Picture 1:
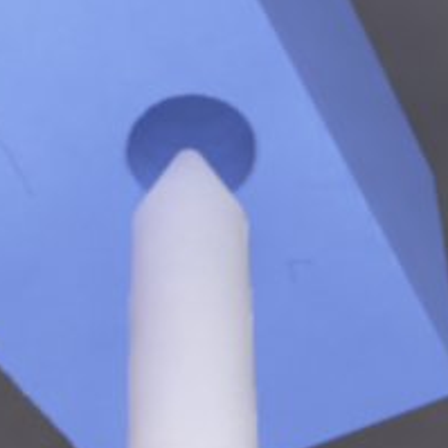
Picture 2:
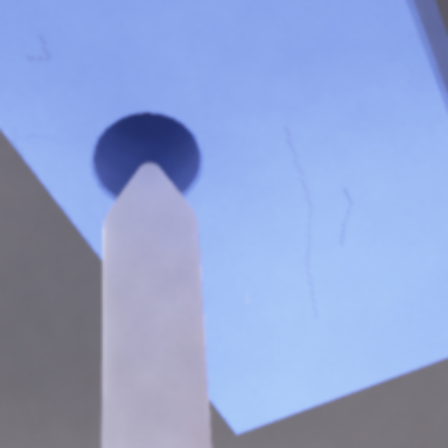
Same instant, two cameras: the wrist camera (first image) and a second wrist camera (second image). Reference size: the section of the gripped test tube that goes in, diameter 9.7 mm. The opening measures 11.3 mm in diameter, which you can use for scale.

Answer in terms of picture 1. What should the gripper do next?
It's lined up and straight, so push it straight in.
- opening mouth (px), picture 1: (191, 155)
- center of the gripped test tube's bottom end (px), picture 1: (188, 161)
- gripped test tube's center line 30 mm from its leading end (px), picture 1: (192, 424)
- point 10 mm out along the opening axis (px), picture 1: (192, 234)
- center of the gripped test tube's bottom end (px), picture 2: (149, 172)
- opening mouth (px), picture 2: (147, 162)
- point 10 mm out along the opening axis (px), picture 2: (148, 227)
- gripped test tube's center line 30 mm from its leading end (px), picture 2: (155, 388)
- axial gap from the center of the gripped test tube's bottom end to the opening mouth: 1.2 mm
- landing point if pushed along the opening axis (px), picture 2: (149, 165)
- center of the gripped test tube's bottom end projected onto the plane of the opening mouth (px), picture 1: (188, 152)
